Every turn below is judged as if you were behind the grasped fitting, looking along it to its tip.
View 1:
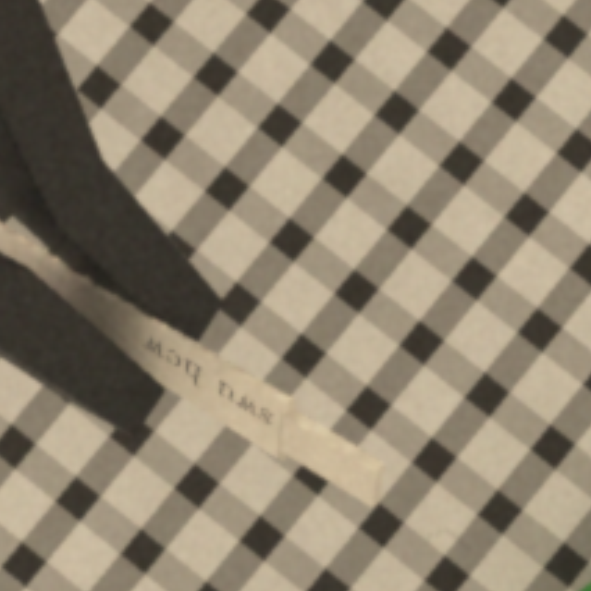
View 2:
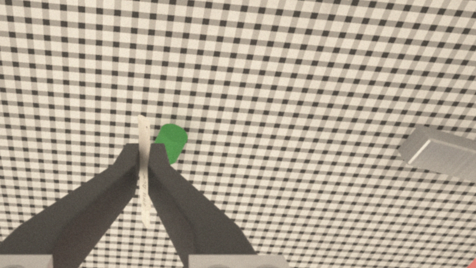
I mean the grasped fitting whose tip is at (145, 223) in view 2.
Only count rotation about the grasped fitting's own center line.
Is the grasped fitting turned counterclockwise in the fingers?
yes
